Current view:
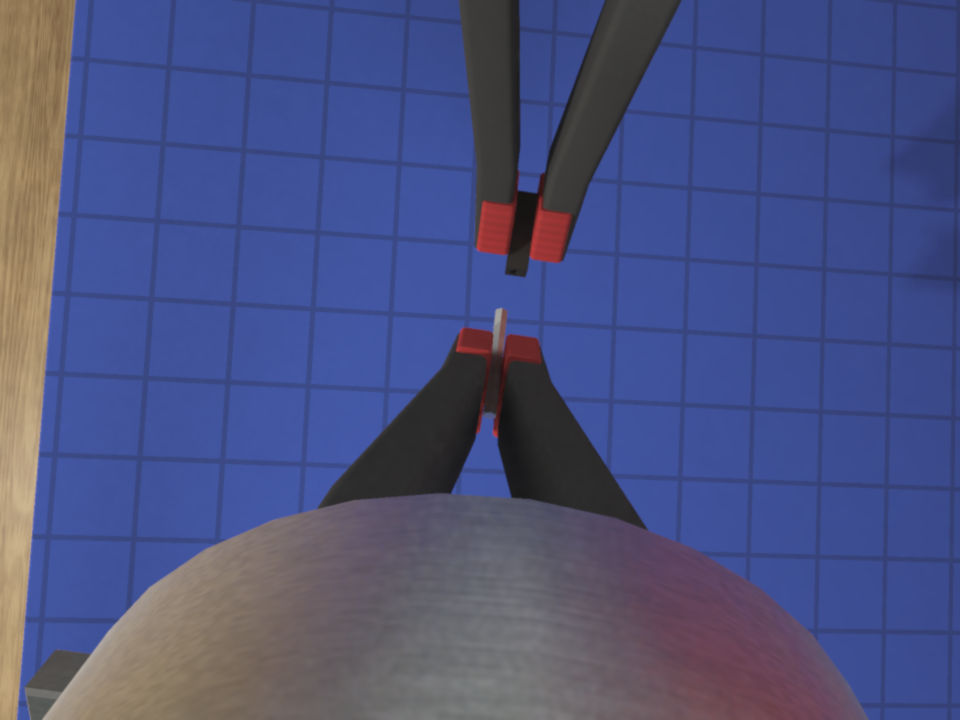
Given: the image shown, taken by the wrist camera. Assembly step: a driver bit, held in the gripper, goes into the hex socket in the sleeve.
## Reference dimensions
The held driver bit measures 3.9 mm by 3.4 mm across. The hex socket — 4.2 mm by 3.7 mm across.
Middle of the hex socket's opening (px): (516, 272)
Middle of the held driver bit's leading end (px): (501, 311)
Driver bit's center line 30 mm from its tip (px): (491, 398)
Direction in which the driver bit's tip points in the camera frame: [0.11, -0.82, 0.56]
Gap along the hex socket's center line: 12 mm
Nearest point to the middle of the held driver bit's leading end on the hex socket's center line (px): (510, 310)
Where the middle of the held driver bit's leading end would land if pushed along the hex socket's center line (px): (506, 273)
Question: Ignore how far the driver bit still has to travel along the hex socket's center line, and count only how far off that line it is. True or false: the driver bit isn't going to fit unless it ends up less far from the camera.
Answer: True
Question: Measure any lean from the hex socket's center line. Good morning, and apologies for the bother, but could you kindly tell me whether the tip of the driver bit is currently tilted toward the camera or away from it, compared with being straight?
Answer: Away
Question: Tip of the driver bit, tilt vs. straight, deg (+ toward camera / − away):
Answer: -24°
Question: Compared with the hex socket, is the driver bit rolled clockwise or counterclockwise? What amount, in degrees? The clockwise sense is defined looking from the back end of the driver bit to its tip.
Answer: Hard to tell from this view: probably between 18 deg clockwise and 17 deg counterclockwise. A closer look or another angle would help.
